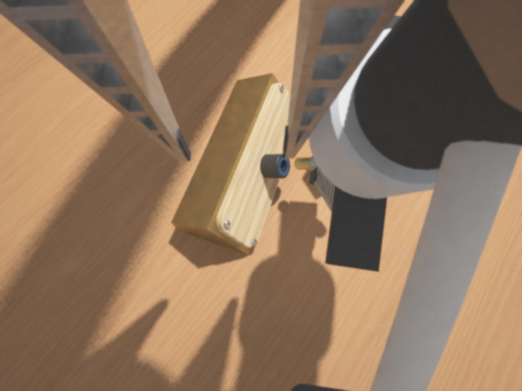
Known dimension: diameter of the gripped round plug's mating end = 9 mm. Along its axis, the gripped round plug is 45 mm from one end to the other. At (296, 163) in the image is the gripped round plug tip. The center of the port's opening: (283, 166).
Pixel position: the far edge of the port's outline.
(287, 166)

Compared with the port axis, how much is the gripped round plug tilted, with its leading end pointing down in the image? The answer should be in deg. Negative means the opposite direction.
0

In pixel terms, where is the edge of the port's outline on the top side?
(283, 159)

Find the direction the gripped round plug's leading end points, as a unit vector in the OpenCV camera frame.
[-0.78, -0.06, 0.62]

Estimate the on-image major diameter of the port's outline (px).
13

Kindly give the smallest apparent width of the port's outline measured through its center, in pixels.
7

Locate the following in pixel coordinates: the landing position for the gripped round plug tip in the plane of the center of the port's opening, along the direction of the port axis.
(281, 163)

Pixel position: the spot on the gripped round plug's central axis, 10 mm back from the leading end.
(309, 163)
